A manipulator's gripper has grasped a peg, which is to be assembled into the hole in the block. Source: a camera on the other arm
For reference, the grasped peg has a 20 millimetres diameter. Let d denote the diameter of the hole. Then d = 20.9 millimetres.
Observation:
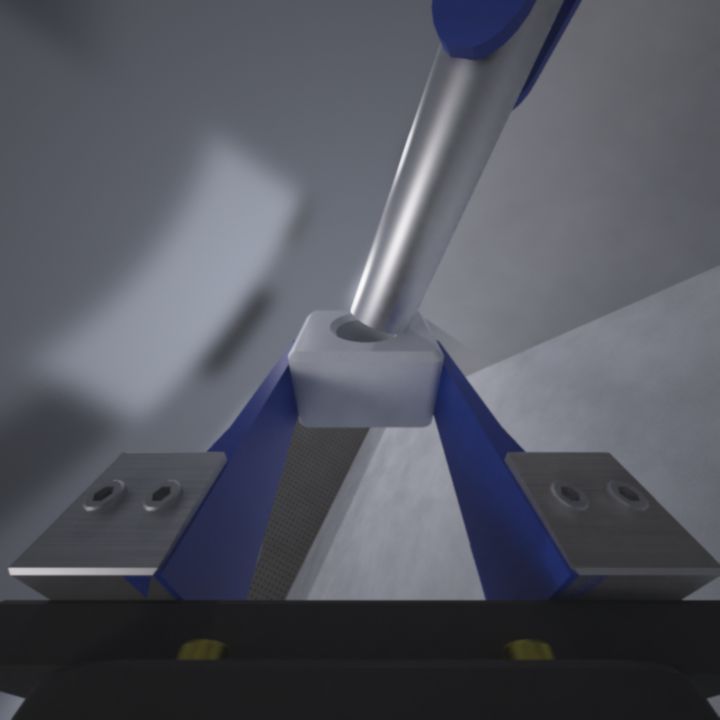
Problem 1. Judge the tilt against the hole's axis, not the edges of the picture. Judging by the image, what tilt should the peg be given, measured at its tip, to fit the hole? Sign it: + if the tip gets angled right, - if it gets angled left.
19°
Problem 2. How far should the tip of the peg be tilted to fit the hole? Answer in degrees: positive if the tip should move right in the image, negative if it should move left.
+19°
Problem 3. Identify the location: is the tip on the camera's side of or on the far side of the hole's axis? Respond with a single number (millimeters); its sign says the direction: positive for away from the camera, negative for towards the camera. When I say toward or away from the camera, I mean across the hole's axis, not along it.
-2.7
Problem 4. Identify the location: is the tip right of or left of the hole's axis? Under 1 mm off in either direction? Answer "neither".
right
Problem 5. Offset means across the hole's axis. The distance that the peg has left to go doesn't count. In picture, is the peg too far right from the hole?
Yes
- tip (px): [379, 319]
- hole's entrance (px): [365, 325]
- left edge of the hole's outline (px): [335, 325]
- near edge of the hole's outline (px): [364, 339]
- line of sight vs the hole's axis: 66°
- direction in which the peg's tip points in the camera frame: [-0.33, 0.81, 0.47]
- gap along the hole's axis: 3.7 mm
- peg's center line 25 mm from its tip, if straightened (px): [382, 235]
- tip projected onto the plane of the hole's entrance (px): [379, 329]
